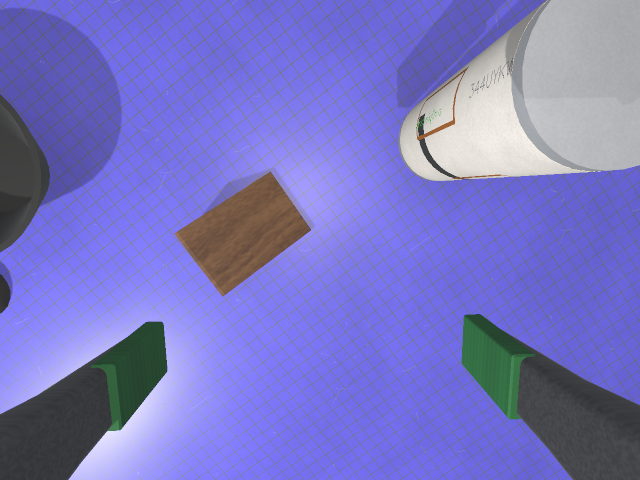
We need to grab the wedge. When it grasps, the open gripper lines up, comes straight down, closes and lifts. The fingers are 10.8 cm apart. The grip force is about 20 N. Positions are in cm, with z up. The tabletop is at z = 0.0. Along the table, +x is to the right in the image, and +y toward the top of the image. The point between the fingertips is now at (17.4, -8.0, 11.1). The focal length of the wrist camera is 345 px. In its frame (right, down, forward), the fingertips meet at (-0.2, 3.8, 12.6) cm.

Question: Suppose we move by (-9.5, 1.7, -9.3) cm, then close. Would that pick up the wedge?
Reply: No.

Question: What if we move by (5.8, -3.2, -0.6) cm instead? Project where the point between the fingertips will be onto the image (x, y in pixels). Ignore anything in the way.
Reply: (460, 412)

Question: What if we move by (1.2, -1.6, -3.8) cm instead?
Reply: (339, 340)

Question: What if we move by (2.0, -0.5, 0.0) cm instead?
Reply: (368, 356)

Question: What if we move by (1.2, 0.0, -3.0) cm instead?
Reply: (341, 313)
